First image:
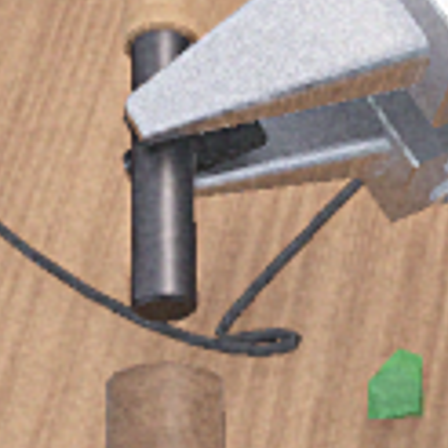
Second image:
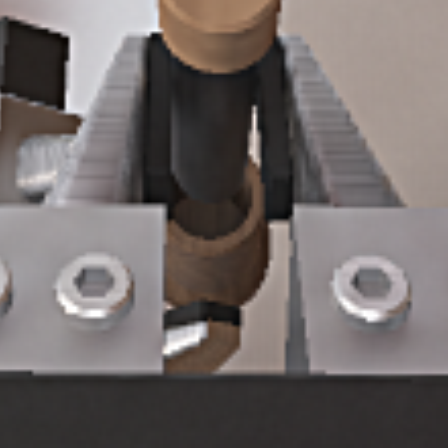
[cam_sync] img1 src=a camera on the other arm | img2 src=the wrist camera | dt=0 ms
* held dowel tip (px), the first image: (164, 311)
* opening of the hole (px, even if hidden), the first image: (164, 381)
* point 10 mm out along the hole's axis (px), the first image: (164, 303)
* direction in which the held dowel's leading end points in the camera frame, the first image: [0.00, 0.90, -0.44]
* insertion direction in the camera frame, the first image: [0.00, 0.90, -0.44]
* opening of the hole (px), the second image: (208, 194)
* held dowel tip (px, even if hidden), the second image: (210, 168)
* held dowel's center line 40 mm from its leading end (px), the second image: (218, 12)
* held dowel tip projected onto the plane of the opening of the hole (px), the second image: (208, 194)
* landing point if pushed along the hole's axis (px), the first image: (164, 381)
